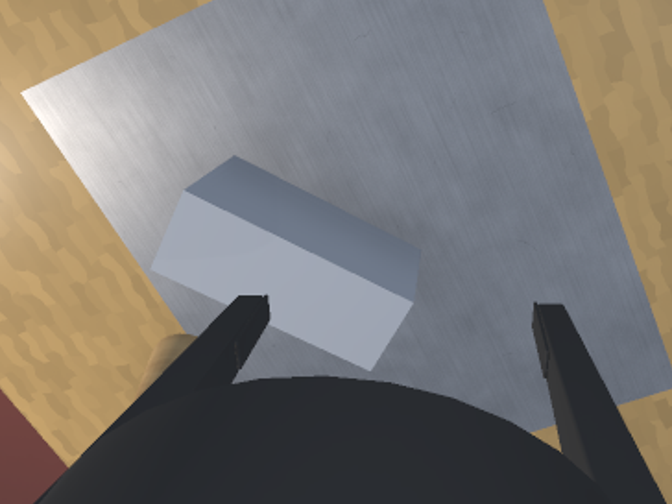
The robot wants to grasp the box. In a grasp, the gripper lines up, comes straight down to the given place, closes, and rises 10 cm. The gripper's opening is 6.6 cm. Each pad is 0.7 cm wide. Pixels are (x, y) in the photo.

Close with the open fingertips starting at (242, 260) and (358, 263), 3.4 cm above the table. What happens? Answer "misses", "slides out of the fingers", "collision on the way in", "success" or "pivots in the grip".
collision on the way in
